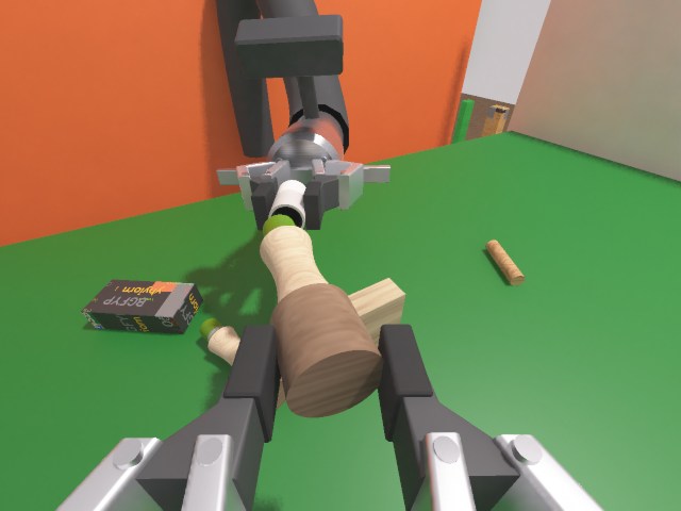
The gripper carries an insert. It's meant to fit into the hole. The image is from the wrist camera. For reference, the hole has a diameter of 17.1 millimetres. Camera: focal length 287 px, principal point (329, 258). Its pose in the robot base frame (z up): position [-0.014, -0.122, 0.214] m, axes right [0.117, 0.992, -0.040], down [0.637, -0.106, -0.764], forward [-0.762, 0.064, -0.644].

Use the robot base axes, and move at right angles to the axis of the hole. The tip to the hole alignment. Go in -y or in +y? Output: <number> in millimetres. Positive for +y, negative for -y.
2.0

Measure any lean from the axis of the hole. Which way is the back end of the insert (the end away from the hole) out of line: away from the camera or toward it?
Toward it

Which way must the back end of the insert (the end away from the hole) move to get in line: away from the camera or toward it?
Away from the camera

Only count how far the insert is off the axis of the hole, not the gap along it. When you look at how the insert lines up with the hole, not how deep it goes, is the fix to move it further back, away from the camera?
Yes

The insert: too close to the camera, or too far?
Too close

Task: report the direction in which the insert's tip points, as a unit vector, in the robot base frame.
[-0.98, -0.20, -0.08]

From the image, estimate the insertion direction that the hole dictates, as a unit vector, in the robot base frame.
[-0.99, 0.10, -0.09]

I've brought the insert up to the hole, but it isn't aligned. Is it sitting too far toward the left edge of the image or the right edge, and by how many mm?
The left edge, 2.9 mm

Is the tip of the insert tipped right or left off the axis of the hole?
left
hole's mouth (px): (286, 221)
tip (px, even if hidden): (278, 228)
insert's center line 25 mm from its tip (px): (288, 254)
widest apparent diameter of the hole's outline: 31 px
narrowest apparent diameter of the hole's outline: 27 px
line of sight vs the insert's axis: 29°
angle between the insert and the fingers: 18°
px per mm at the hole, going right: 1.8
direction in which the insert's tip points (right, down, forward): [-0.31, -0.54, 0.78]
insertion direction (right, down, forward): [-0.01, -0.57, 0.82]
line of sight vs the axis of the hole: 28°
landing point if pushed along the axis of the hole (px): (282, 216)
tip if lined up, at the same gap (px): (283, 233)
